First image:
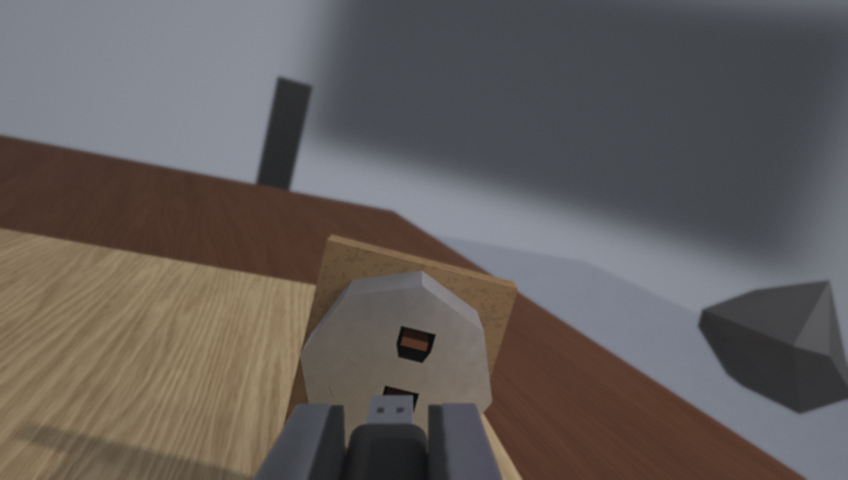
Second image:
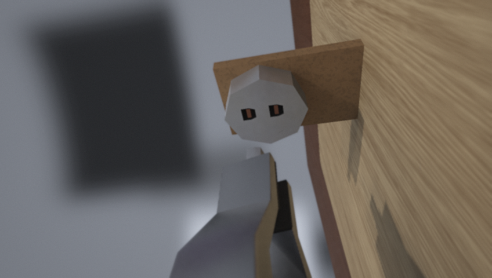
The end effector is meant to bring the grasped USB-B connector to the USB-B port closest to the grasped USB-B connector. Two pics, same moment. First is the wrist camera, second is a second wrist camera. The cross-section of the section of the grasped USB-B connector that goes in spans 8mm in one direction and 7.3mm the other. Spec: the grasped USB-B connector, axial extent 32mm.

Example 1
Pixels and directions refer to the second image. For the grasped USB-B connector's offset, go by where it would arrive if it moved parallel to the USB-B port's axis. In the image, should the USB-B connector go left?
Yes
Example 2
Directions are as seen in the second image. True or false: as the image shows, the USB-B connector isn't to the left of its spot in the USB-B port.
True
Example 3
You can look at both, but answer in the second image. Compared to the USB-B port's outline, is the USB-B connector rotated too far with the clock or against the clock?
against
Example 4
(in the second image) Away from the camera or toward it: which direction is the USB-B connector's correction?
Toward the camera.
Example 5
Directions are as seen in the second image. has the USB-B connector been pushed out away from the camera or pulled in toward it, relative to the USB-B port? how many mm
pushed out away from the camera, 2.8 mm
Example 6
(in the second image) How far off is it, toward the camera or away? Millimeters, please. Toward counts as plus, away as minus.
-2.8 mm
